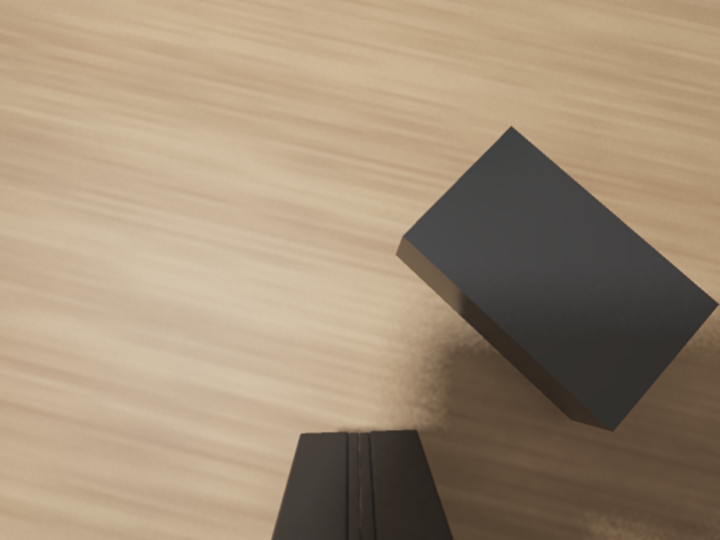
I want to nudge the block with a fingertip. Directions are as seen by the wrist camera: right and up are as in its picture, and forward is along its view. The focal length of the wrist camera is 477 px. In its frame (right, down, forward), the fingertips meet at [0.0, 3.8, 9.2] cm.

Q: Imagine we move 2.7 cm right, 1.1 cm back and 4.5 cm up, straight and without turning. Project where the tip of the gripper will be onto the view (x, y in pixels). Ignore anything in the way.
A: [516, 226]

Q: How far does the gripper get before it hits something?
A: All the way

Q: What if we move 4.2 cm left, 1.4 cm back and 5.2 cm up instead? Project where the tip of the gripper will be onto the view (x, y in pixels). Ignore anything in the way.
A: [106, 184]
